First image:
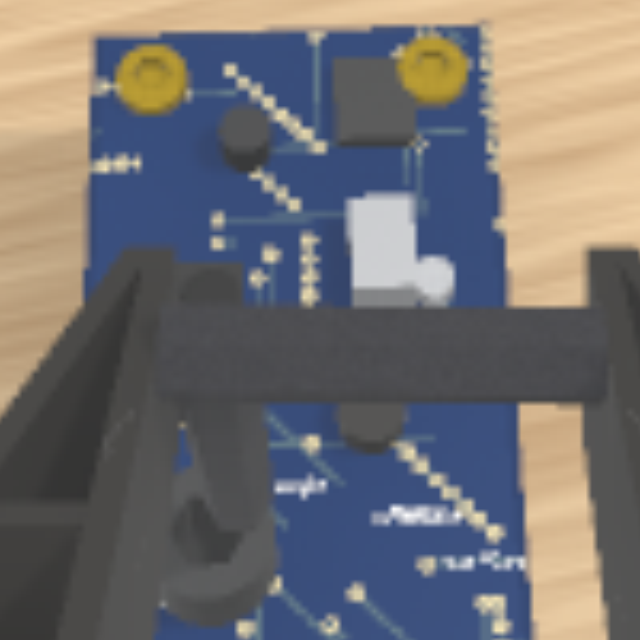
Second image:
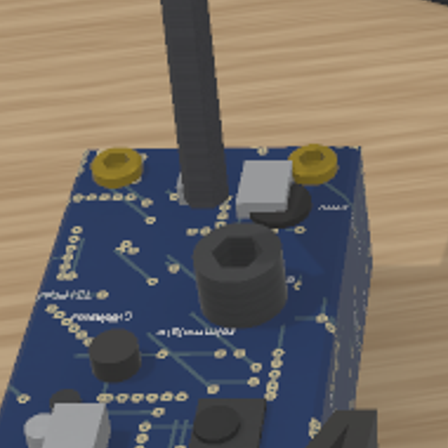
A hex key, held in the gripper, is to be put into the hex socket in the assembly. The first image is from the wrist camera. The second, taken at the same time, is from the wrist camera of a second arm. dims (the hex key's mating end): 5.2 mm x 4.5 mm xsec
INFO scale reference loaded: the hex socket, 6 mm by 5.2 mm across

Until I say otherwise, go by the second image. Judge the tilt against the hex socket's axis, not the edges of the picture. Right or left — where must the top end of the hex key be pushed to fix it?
It must be pushed to the left.
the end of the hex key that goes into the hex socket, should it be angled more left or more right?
right
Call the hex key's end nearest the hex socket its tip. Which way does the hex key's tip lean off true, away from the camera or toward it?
Toward
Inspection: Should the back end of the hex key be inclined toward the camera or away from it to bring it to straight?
The back end should be inclined 11° toward the camera.
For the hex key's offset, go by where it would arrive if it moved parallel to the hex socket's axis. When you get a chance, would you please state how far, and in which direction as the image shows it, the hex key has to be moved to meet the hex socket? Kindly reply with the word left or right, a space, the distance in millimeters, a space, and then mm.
right 2.5 mm
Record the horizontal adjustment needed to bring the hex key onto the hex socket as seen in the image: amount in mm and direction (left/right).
2.5 mm right
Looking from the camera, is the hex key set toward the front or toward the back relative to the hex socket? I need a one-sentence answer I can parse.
It is set toward the back.
